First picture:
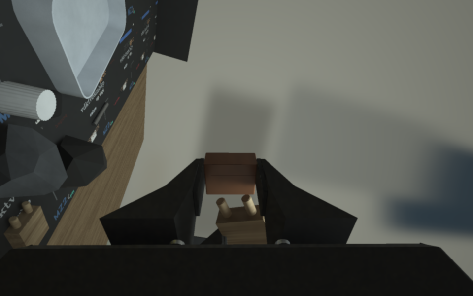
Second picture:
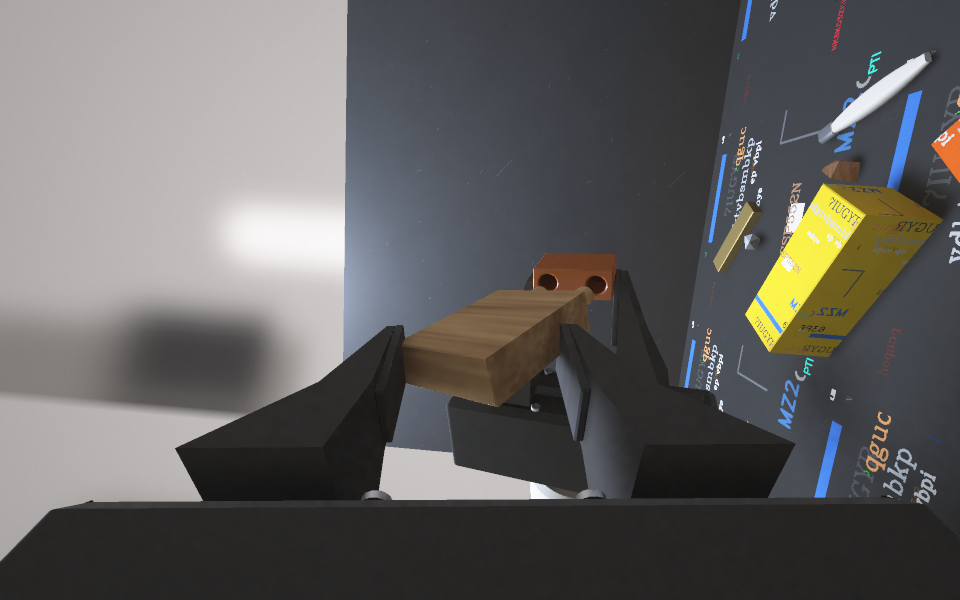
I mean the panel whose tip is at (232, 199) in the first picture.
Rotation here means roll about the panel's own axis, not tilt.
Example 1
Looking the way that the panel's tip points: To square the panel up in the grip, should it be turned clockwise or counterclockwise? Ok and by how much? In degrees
14° clockwise
